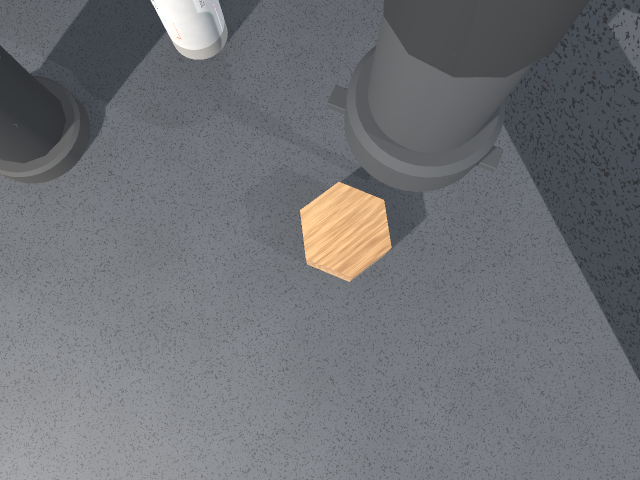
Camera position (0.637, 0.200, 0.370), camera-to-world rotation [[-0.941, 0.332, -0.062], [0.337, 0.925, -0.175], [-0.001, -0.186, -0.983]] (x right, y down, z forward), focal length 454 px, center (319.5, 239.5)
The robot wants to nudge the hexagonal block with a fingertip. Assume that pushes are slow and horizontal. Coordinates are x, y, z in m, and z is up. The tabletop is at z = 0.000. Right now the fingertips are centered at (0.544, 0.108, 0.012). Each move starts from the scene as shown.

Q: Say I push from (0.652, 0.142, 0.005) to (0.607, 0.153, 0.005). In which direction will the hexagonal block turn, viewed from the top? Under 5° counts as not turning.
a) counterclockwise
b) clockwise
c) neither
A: a

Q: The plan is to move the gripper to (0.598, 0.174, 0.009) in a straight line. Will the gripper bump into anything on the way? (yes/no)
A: yes

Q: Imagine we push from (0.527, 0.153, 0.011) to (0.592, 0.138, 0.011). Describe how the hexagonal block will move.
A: It slides along with almost no turn.

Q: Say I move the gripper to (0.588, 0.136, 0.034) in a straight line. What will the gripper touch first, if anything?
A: The hexagonal block

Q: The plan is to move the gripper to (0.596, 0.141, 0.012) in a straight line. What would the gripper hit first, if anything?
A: The hexagonal block

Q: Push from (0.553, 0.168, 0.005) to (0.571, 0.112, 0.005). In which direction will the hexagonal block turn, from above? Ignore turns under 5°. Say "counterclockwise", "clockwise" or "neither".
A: counterclockwise

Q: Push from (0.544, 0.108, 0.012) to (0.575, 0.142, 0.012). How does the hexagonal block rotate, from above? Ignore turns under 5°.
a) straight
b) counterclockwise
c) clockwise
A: c

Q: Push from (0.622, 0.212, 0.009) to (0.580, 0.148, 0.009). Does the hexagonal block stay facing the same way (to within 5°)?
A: No

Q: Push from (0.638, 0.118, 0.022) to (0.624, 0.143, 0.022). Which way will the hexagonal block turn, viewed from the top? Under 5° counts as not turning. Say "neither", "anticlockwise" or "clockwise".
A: anticlockwise

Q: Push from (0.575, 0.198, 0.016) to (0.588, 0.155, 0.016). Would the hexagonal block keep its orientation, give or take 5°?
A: Yes.

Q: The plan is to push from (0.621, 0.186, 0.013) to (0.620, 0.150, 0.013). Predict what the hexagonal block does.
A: It slides, and turns clockwise by about 15° (seen from above).

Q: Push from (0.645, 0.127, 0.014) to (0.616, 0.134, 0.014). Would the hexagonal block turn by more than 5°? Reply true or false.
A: false

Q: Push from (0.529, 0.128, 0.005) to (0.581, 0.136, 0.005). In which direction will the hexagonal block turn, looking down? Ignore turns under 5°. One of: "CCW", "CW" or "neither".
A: neither

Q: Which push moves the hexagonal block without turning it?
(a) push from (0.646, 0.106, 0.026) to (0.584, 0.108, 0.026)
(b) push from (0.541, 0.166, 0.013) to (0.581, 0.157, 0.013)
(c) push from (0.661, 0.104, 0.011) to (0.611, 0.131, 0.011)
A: (c)

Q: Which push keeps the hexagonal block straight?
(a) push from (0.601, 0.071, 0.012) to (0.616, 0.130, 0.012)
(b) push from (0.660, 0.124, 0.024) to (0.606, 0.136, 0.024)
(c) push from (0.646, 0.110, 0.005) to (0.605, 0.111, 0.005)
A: (b)
